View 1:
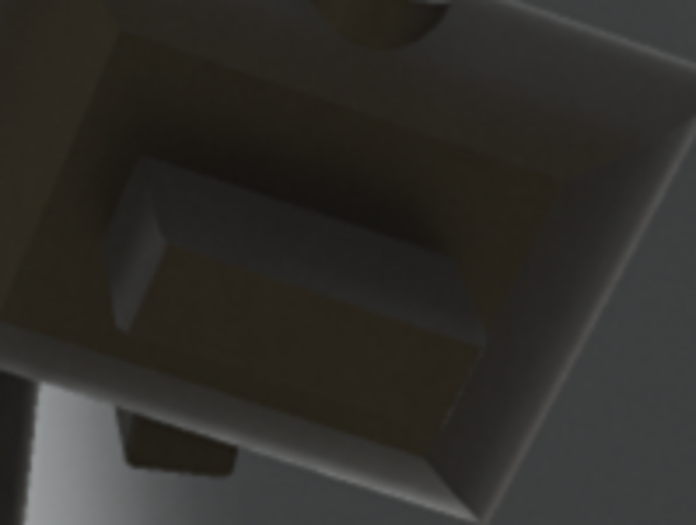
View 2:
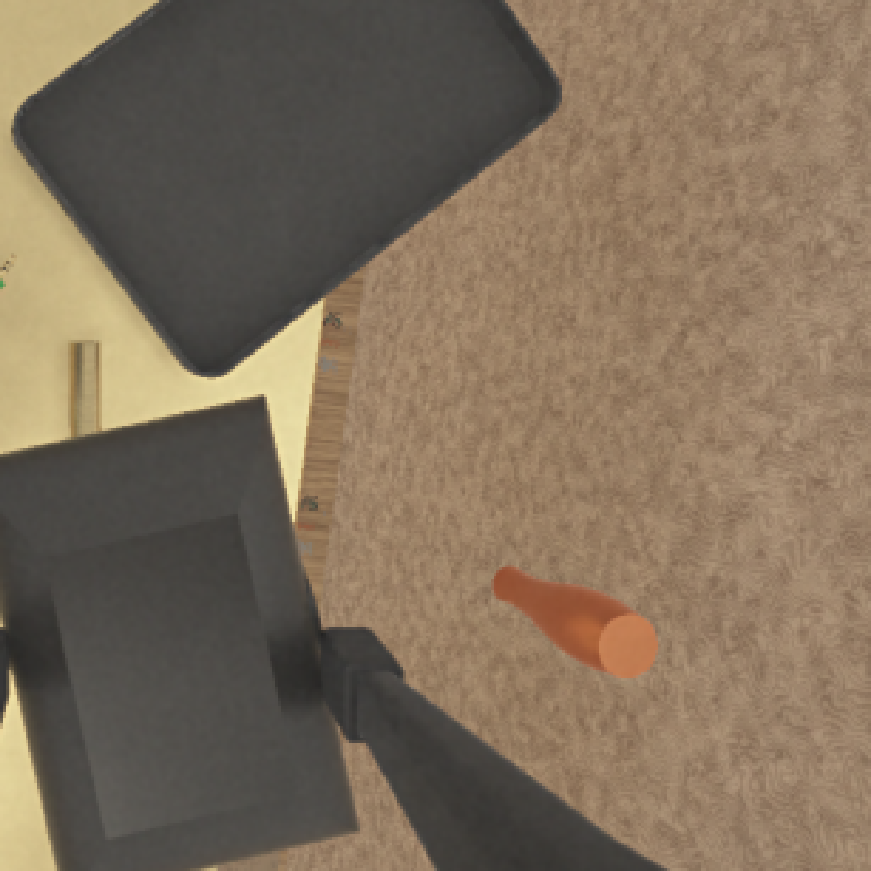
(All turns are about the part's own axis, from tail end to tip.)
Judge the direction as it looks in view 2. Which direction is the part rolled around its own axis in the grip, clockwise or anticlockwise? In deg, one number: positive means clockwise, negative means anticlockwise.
-12
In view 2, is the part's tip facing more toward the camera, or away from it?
away
